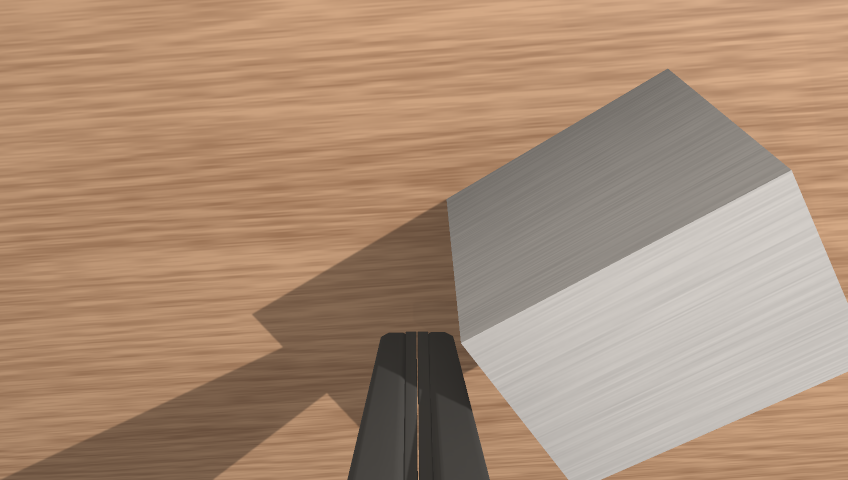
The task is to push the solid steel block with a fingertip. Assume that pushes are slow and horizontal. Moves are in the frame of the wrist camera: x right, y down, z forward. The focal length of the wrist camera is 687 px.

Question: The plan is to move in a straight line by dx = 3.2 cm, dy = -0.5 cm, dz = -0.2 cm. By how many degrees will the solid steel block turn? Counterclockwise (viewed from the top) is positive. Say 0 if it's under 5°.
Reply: 30

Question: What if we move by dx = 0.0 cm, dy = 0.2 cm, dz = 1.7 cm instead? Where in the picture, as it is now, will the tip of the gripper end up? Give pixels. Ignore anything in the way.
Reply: (417, 339)

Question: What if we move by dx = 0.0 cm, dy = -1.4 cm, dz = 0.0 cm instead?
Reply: (417, 272)
